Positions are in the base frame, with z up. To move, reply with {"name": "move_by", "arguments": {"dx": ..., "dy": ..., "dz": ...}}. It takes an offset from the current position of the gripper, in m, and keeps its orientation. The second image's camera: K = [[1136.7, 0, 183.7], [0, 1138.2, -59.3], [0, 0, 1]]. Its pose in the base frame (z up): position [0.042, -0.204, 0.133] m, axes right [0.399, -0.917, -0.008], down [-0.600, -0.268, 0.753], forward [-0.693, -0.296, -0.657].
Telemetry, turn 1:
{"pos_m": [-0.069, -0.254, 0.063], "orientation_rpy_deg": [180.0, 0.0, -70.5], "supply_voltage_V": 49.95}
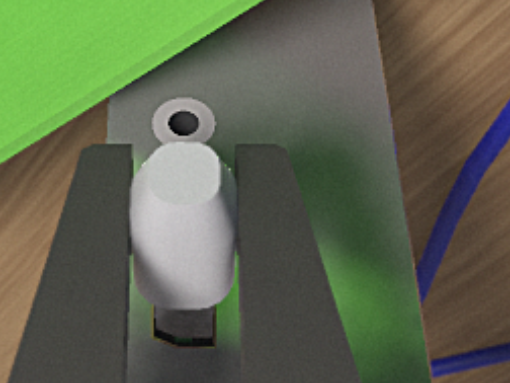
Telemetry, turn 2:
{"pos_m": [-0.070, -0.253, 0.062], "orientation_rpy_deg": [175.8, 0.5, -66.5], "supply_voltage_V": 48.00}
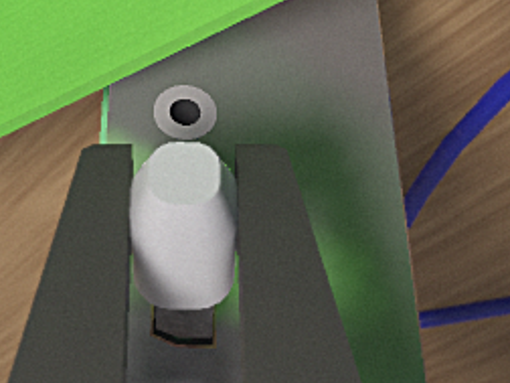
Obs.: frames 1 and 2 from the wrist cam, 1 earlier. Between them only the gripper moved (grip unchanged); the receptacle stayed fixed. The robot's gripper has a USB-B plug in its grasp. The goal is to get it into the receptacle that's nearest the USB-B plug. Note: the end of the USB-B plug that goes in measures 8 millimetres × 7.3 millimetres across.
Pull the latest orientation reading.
[175.8, 0.5, -66.5]
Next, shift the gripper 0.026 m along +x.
{"name": "move_by", "arguments": {"dx": 0.026, "dy": 0.000, "dz": 0.000}}
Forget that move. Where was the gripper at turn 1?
[-0.069, -0.254, 0.063]
